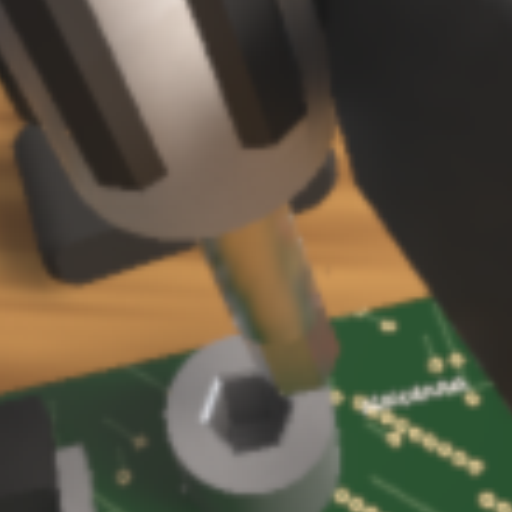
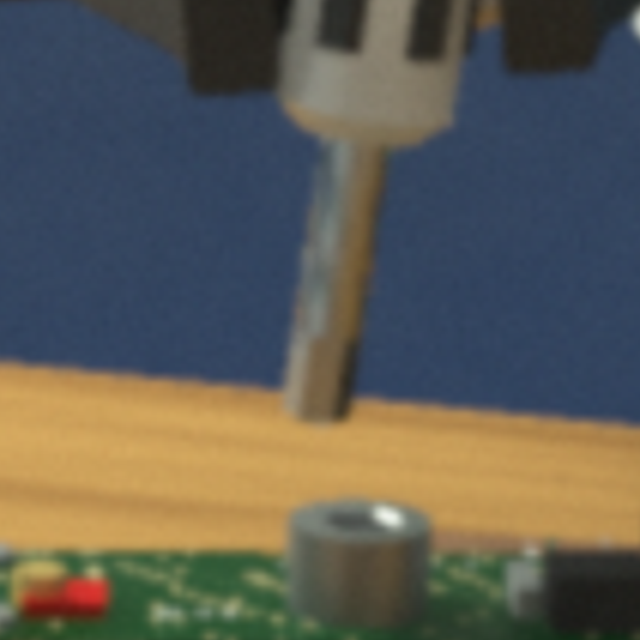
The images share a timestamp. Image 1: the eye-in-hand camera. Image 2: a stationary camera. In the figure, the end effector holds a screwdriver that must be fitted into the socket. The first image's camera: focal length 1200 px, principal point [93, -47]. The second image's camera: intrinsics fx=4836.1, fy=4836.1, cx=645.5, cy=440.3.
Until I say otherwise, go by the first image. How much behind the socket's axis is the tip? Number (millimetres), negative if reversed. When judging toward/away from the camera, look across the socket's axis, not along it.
-1.8
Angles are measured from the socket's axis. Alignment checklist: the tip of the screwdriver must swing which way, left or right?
left
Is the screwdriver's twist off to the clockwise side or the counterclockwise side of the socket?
clockwise
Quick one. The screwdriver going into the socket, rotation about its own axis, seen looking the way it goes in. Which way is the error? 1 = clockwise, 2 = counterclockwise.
1
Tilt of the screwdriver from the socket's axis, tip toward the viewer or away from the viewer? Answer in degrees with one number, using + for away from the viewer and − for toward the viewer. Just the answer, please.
0.7
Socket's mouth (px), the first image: [248, 409]
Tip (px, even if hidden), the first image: [298, 359]
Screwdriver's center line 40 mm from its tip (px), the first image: [180, 73]
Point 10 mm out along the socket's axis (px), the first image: [236, 356]
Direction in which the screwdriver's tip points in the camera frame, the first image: [0.30, 0.69, 0.65]
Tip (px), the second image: [315, 418]
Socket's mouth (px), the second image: [360, 519]
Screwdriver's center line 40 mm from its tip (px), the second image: [369, 61]
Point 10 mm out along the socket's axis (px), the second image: [363, 432]
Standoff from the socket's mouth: 10.9 mm
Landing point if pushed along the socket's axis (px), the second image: [312, 513]
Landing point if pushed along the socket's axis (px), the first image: [307, 418]
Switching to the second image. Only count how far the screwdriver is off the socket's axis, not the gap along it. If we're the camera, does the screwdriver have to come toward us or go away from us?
toward us
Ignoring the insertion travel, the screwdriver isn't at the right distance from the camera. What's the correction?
Bring it closer to the camera.
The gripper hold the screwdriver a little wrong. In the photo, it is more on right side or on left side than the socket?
Left side
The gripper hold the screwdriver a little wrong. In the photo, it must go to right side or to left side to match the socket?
Right side
